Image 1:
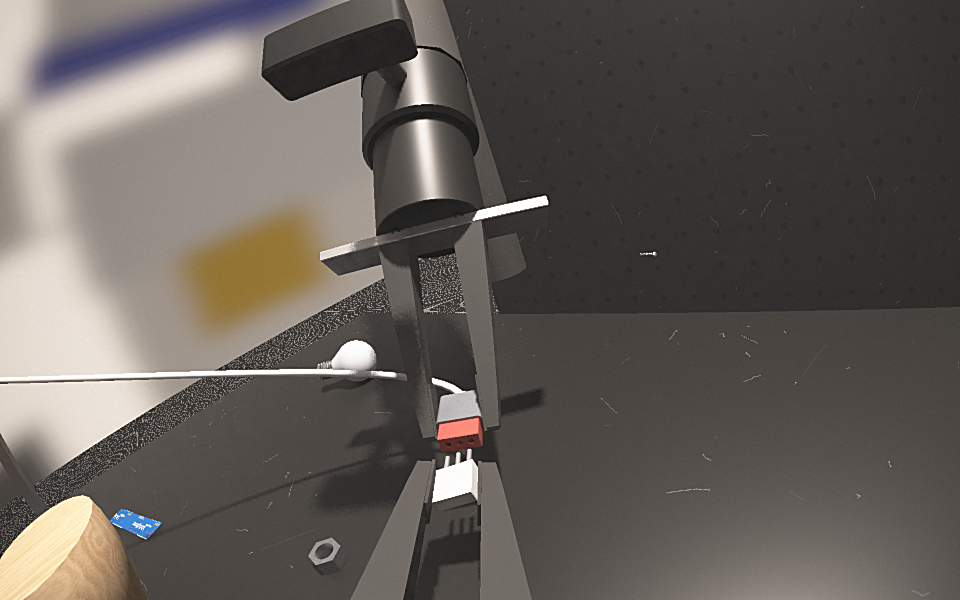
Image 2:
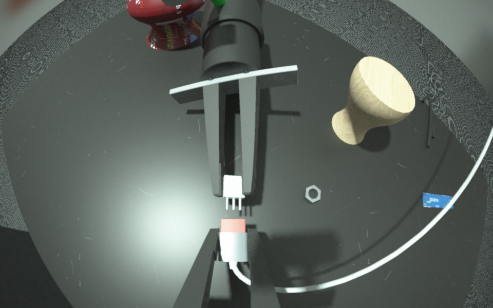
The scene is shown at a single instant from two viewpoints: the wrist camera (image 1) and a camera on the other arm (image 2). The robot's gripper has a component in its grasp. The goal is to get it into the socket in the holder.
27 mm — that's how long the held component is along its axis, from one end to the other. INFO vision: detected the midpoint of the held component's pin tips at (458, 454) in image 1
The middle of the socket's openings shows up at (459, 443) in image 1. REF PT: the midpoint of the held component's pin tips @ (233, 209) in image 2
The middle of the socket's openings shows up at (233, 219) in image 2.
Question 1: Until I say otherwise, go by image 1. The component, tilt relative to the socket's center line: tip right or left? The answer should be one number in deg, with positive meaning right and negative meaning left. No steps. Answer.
0.0
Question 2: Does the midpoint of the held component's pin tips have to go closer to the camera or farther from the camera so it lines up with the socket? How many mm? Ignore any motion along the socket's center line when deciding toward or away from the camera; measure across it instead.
0 mm
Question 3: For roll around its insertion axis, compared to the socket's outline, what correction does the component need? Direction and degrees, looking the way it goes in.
Clockwise 12.0°
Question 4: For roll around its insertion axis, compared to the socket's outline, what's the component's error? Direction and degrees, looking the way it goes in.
Counterclockwise 12.0°
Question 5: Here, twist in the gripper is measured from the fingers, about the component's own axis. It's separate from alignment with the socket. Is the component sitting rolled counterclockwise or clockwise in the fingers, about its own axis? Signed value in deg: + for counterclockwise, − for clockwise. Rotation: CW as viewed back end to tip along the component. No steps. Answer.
+25.7
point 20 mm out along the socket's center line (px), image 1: (457, 475)
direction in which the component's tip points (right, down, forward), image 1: [0.01, -0.35, 0.94]
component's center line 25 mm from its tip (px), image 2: (233, 179)
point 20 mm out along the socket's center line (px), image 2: (233, 194)
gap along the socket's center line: 7 mm
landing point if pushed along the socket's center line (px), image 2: (233, 219)
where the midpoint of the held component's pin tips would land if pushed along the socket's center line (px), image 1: (459, 442)
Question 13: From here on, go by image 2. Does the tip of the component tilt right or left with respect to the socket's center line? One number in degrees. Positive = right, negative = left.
0.0
